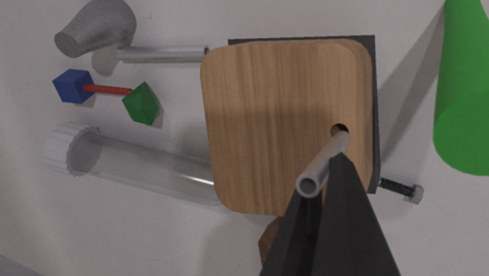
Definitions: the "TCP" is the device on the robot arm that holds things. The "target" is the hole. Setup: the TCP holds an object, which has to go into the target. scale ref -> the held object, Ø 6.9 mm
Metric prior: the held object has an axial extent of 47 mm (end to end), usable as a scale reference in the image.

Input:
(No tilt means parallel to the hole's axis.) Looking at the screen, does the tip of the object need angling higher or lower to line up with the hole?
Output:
Higher
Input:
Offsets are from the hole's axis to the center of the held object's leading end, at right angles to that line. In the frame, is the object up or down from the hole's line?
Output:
It's down from the line in the frame.
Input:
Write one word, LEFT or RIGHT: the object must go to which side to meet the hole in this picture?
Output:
LEFT
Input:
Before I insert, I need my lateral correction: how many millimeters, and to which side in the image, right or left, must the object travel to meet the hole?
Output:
1.5 mm, left
